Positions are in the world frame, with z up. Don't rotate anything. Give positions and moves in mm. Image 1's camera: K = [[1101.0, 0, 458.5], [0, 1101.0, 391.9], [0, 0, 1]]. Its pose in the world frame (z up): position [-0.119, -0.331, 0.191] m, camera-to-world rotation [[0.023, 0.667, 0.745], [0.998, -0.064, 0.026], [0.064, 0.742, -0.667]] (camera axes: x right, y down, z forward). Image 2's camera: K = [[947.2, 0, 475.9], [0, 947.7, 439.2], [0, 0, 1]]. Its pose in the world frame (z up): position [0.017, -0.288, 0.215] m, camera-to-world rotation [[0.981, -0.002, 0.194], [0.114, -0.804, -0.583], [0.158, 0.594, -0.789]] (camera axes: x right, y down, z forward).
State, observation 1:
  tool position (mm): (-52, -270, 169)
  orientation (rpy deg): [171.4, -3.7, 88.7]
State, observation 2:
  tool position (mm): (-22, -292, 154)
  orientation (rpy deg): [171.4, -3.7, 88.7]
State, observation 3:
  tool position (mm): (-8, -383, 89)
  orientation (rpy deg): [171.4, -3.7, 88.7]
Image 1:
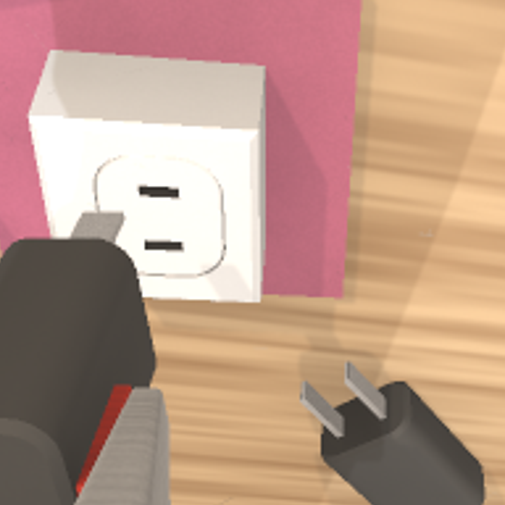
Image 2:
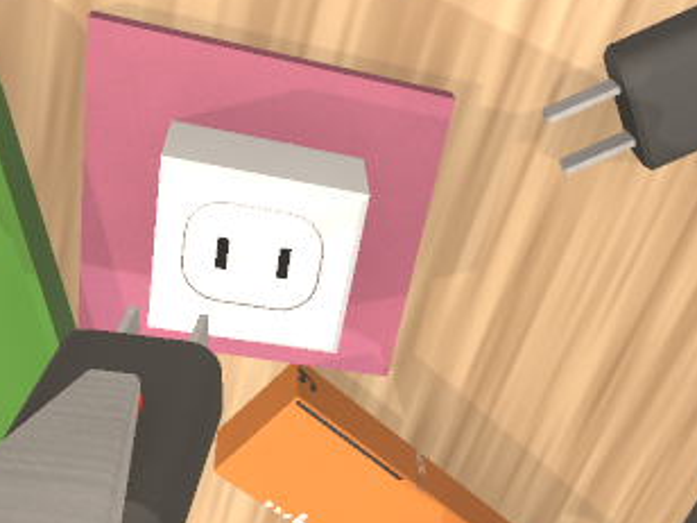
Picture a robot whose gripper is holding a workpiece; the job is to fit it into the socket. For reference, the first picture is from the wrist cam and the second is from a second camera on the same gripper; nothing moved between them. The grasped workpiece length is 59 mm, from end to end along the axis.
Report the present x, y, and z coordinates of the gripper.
(-8, -383, 89)
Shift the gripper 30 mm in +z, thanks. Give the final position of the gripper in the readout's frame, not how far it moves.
(-8, -383, 119)
